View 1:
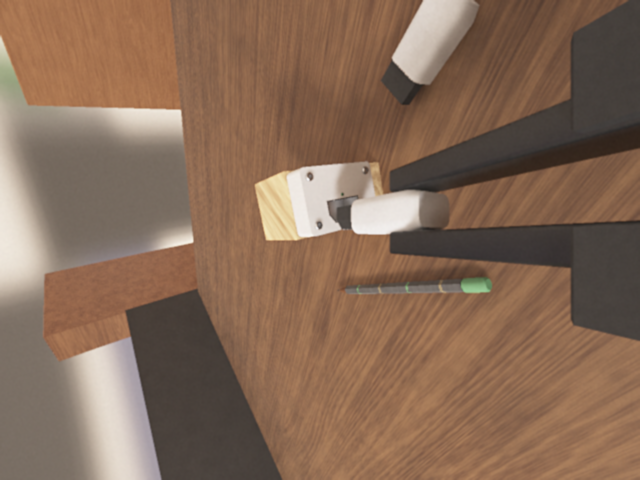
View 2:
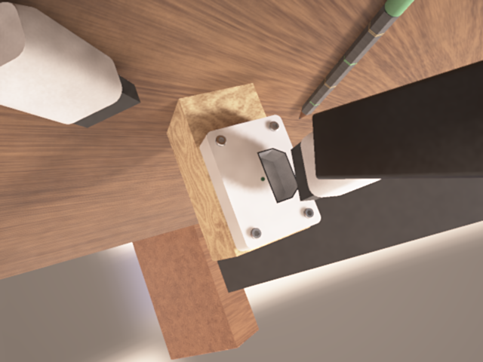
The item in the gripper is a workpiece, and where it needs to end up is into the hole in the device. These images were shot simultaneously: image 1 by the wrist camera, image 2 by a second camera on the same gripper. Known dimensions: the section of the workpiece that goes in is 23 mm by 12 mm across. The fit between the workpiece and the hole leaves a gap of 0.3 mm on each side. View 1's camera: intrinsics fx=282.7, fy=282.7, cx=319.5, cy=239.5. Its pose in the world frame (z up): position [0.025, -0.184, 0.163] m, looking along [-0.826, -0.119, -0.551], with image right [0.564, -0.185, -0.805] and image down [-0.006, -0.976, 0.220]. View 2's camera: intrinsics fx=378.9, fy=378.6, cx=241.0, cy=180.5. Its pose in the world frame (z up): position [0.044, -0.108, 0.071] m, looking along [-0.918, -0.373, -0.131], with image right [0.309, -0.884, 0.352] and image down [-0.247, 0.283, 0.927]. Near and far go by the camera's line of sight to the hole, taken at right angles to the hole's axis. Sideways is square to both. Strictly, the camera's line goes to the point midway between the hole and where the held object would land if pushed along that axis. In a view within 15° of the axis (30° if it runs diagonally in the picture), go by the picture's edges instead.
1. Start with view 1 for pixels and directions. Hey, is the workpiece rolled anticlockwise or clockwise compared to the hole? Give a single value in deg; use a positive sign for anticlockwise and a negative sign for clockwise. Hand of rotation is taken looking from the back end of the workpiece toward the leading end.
-13

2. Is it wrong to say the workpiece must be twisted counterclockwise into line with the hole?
No

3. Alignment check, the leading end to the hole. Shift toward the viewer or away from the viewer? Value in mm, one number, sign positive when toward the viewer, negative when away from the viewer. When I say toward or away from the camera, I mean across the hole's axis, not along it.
-5

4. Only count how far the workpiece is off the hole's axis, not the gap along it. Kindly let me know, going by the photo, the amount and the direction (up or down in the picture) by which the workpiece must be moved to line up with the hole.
Up, 6 mm

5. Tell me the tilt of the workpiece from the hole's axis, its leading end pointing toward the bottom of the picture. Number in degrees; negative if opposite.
0

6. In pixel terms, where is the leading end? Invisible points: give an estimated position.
[352, 219]

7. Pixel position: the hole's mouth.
[344, 209]

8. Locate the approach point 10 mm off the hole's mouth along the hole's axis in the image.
[355, 207]

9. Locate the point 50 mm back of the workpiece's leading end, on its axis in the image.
[430, 210]

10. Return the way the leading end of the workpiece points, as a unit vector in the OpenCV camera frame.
[-0.56, 0.01, 0.83]

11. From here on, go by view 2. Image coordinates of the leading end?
[307, 174]

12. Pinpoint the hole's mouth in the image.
[279, 173]

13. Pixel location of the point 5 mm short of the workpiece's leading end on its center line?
[312, 171]

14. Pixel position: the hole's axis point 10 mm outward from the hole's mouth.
[289, 167]

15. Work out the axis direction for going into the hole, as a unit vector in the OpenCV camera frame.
[-0.31, 0.25, 0.92]

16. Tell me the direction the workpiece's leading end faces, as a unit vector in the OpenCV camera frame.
[-0.30, 0.25, 0.92]

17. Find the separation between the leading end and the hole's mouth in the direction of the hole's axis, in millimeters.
12 mm

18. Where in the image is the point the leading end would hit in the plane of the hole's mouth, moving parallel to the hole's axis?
[295, 181]

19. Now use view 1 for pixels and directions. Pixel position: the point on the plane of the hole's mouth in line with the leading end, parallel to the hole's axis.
[339, 220]
